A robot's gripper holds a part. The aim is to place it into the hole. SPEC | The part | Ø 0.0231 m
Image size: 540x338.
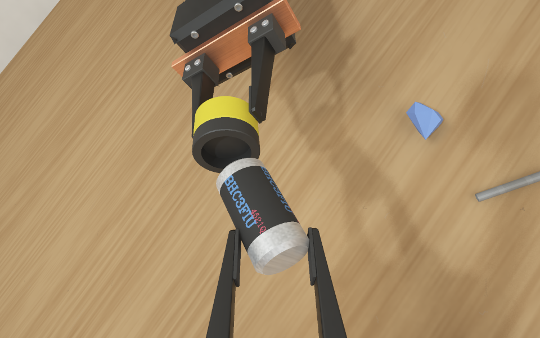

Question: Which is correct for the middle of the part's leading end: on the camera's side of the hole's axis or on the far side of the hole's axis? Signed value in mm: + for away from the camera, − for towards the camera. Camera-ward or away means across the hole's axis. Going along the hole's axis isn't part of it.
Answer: -4.3
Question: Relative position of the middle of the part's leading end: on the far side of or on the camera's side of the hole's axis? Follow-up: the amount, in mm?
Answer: Camera's side, 4.3 mm
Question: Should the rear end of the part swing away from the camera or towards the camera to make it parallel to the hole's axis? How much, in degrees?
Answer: Away, 2°
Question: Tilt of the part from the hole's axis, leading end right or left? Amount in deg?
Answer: Left, 21°
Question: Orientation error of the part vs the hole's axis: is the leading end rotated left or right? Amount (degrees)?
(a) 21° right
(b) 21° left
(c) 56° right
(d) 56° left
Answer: b
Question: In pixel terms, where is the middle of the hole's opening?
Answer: [226, 153]
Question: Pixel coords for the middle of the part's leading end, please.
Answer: [239, 173]
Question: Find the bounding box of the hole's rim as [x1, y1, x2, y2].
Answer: [201, 136, 251, 169]
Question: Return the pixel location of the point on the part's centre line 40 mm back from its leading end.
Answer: [279, 249]
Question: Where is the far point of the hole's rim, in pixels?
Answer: [227, 169]
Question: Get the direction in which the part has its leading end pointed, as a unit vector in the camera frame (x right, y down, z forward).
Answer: [-0.44, -0.71, 0.56]
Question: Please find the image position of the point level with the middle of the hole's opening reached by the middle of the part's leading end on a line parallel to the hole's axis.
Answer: [238, 147]
